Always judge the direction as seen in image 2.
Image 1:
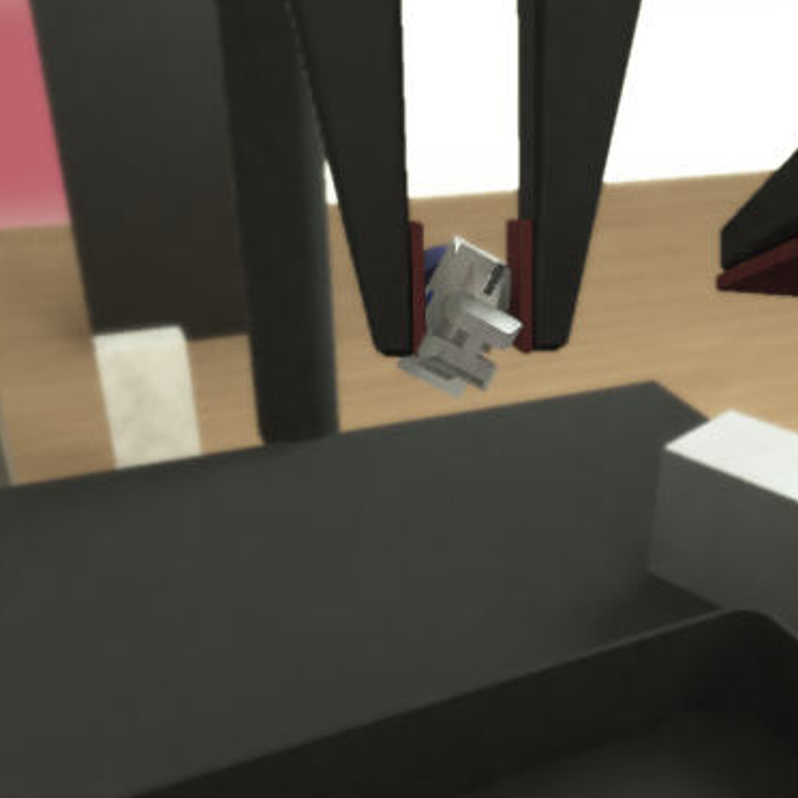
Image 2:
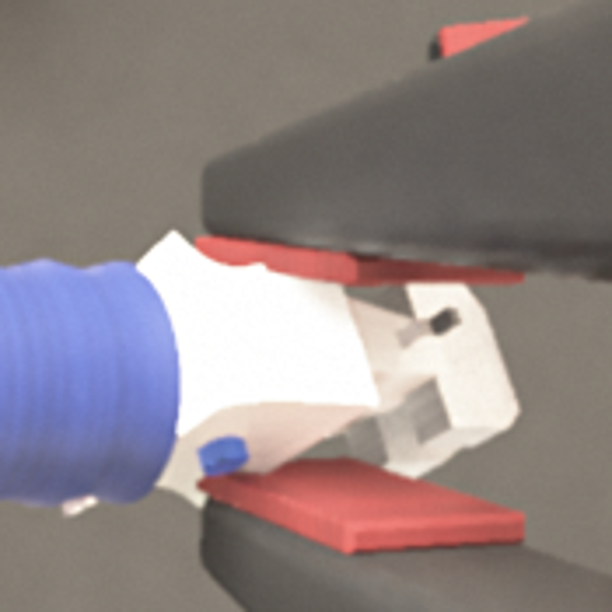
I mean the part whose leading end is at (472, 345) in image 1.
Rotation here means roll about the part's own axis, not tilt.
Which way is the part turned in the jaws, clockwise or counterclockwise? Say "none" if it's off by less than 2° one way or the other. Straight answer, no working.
counterclockwise
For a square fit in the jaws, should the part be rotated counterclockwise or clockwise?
clockwise
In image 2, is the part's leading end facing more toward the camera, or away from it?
away
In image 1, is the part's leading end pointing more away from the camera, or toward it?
toward
